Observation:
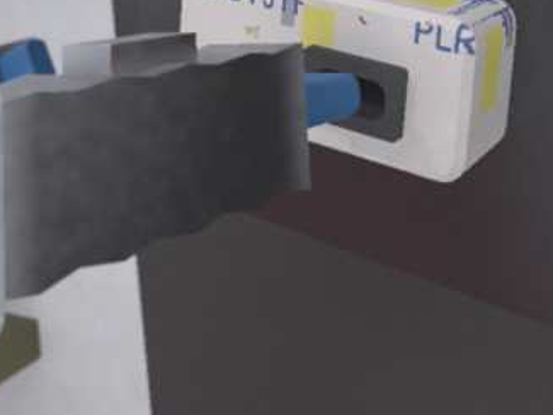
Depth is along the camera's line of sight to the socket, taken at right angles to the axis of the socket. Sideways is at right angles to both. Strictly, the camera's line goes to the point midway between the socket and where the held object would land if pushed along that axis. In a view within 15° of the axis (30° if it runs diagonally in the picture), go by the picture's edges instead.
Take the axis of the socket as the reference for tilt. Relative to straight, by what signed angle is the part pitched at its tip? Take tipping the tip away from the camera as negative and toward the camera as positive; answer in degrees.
+7.0°
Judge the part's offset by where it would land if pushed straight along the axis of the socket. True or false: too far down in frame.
False
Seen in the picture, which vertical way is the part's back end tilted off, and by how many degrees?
Up, 9.4°
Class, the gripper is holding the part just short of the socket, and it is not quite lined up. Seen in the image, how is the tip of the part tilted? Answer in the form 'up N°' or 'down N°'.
down 9.4°
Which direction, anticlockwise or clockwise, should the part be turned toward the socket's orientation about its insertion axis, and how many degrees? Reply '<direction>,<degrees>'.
clockwise,14.7
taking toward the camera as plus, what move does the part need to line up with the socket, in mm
-1.3 mm
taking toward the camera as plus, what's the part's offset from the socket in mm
+1.3 mm
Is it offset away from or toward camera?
Toward
